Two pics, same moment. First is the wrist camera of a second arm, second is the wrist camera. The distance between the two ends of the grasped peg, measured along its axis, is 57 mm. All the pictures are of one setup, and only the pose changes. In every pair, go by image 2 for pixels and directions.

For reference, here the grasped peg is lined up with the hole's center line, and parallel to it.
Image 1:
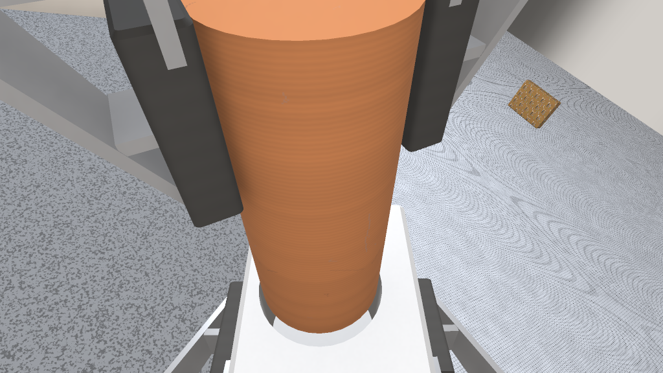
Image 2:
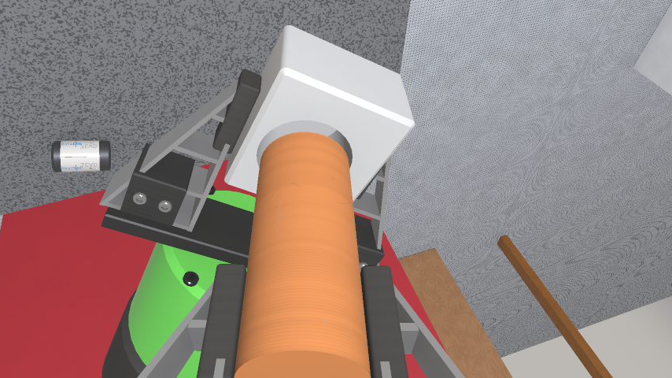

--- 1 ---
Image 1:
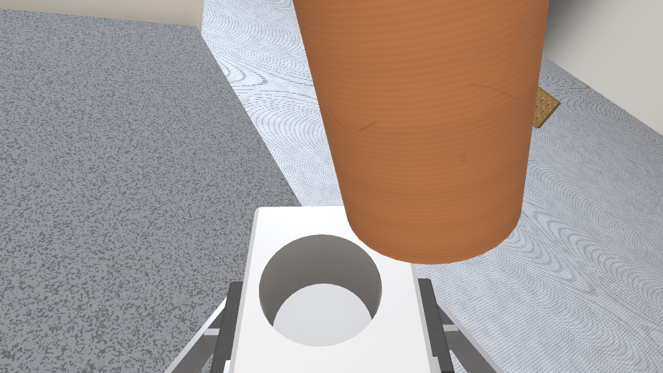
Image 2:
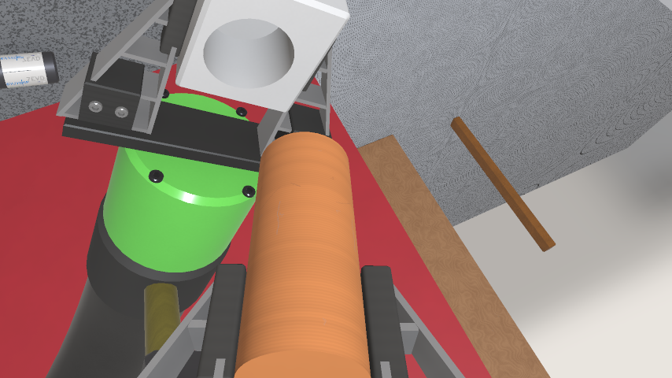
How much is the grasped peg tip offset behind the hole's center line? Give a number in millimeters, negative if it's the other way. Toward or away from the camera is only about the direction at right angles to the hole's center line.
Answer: 11.8
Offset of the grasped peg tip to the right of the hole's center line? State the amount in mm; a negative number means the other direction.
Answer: 12.6
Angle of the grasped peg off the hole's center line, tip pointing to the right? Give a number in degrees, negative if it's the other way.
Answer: 6
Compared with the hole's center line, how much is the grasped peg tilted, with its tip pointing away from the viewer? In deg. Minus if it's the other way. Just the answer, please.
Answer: 13
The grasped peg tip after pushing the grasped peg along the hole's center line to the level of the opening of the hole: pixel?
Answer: [293, 81]

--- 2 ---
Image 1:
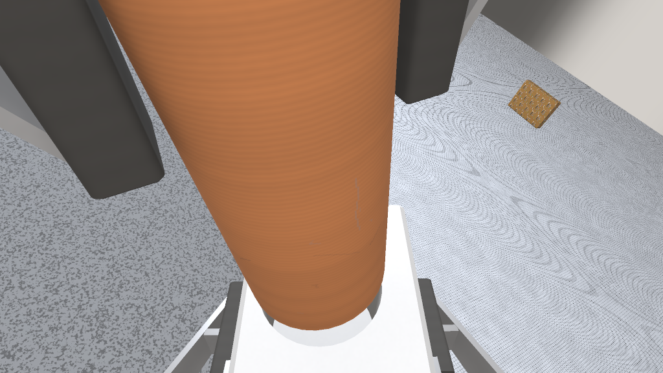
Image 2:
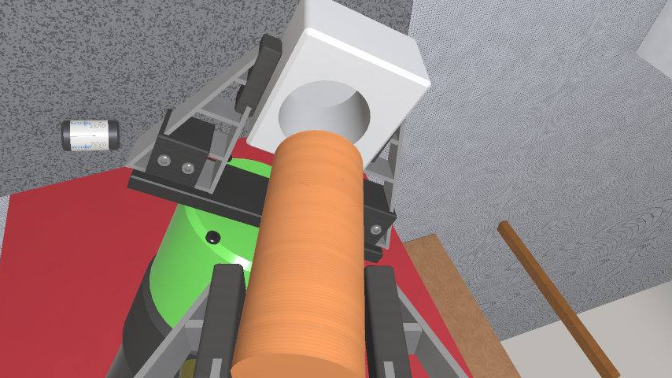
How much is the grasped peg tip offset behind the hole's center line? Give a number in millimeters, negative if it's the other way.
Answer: 3.5
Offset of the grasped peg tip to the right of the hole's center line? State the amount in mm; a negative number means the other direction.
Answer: -2.2
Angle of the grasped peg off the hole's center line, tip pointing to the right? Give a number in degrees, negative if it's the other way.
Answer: 5
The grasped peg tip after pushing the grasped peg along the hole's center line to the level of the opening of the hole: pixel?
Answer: [316, 129]

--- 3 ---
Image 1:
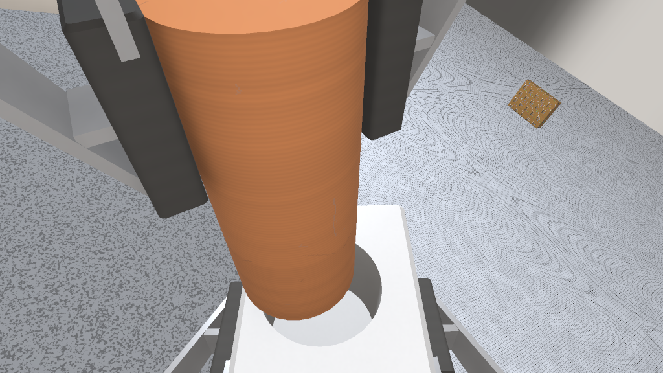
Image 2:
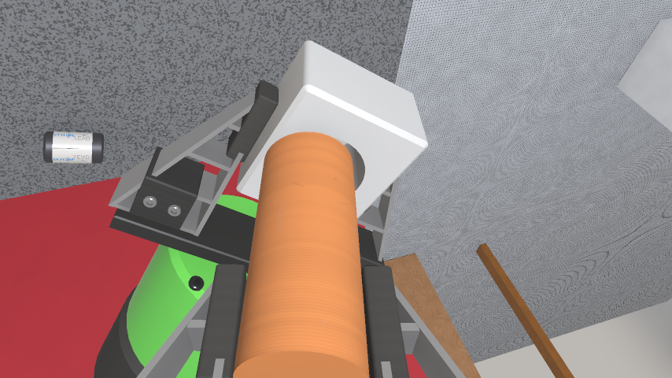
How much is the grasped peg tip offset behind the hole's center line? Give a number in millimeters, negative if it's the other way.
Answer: -4.9
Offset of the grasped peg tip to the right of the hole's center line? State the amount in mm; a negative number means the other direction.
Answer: -2.7
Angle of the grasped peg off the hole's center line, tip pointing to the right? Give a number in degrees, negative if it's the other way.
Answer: 1
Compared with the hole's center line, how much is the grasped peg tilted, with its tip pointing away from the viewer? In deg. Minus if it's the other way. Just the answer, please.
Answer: 0
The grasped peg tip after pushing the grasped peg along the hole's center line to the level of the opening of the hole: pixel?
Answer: [308, 159]

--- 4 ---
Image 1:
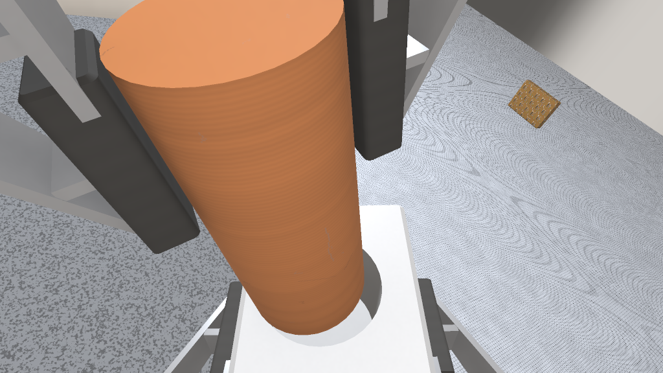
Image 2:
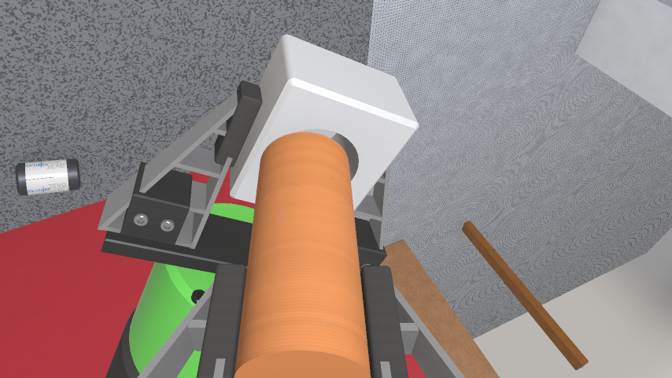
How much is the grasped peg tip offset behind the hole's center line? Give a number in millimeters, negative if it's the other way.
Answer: -2.0
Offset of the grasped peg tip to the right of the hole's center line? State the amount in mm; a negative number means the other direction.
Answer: -1.9
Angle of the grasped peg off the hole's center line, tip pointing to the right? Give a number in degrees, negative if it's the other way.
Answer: 6
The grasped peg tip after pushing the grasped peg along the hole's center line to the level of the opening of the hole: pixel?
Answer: [303, 162]

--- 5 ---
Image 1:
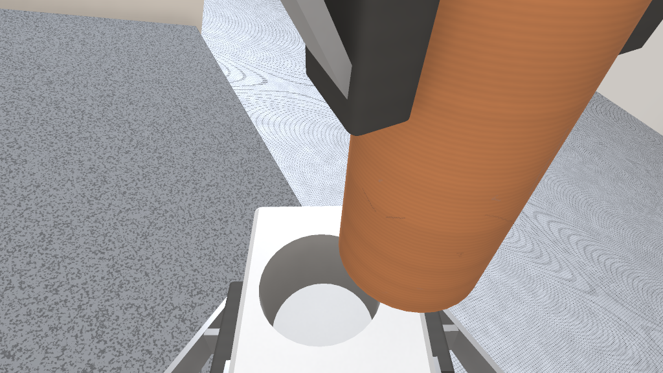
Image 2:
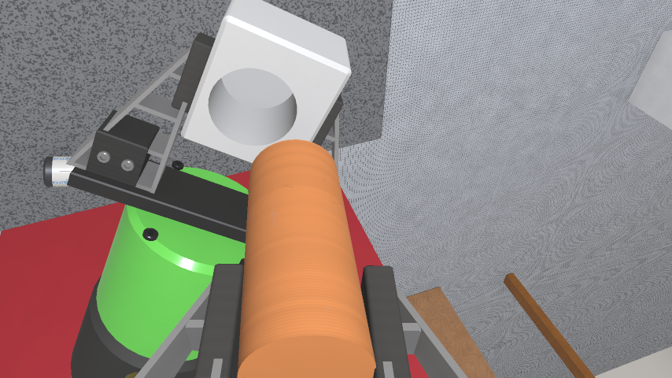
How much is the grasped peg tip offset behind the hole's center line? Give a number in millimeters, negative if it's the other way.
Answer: 8.3
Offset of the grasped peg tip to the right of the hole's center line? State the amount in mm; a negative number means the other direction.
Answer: 13.9
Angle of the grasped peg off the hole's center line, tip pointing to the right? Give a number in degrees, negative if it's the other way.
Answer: -4
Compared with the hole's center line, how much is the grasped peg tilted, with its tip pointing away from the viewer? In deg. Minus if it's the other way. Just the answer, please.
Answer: 1
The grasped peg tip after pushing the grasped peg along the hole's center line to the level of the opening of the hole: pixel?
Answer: [295, 137]
